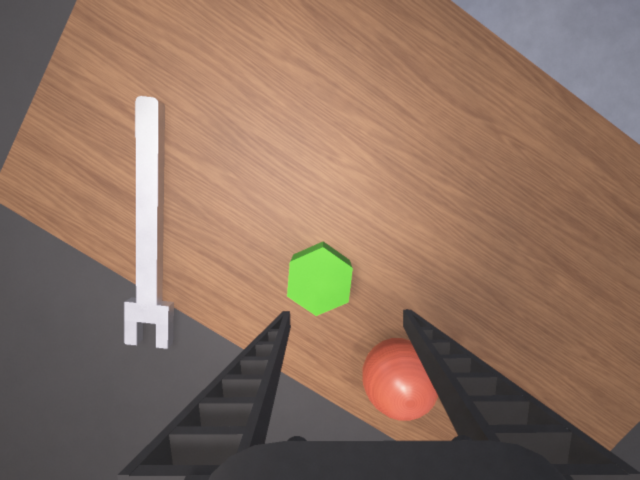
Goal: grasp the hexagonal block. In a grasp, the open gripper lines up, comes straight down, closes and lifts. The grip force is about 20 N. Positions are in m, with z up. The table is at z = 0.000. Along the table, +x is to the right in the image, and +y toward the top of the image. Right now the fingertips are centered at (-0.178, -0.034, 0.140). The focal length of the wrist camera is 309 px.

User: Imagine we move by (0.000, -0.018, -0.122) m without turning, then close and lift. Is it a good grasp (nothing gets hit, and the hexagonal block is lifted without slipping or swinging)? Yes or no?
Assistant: No
